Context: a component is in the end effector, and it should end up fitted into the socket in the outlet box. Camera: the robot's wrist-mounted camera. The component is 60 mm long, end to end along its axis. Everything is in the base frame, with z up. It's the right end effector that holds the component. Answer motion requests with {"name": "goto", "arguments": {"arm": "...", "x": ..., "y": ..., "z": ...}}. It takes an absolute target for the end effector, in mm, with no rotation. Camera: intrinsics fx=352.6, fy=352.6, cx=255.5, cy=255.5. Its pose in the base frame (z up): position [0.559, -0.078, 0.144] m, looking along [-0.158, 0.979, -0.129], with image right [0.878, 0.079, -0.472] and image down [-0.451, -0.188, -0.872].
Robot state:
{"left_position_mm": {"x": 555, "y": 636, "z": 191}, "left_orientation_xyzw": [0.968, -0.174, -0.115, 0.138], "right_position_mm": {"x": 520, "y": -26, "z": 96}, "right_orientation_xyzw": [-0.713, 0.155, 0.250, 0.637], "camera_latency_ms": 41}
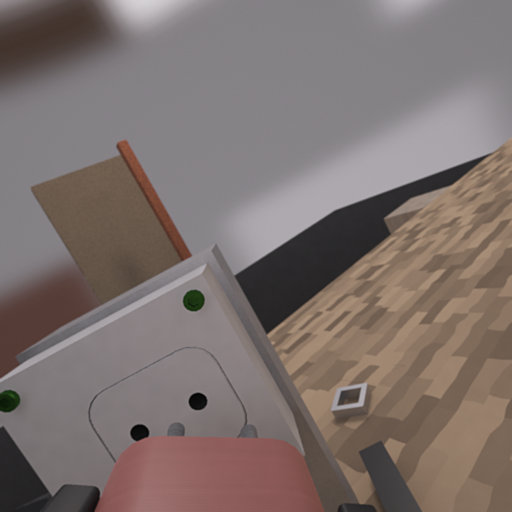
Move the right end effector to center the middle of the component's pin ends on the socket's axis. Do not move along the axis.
{"name": "goto", "arguments": {"arm": "right", "x": 508, "y": -28, "z": 101}}
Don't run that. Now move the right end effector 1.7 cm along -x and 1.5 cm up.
{"name": "goto", "arguments": {"arm": "right", "x": 503, "y": -26, "z": 111}}
